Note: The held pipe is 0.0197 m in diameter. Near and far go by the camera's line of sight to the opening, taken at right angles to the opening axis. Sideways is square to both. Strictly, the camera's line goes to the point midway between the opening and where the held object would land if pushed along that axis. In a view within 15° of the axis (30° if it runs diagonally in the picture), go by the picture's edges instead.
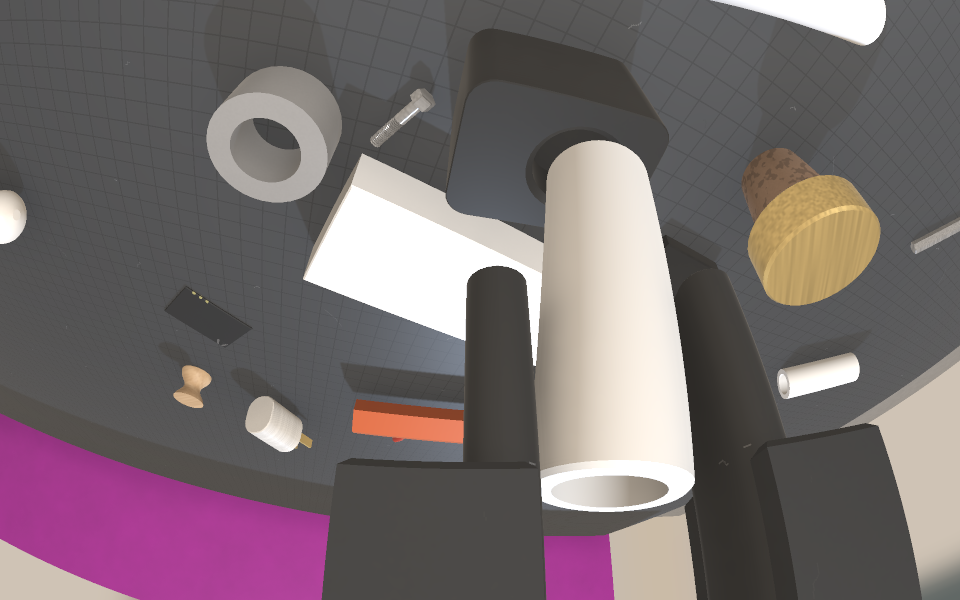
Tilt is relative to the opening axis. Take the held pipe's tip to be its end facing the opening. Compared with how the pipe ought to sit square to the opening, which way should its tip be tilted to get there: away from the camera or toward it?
Toward it

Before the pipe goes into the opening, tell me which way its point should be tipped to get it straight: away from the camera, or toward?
Toward

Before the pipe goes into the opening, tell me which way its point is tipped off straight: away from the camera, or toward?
Away

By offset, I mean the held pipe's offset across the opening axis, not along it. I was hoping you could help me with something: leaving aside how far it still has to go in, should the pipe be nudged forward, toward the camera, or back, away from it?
back

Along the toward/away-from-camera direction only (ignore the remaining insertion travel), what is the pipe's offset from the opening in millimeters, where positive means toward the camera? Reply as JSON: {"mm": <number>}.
{"mm": 8}

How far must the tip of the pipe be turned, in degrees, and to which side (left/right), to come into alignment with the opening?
7 degrees, left

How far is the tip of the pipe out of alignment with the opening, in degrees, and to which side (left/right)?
7 degrees, right

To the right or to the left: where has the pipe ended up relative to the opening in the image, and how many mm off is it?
To the right, 3 mm

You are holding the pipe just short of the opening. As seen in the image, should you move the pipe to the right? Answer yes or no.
No
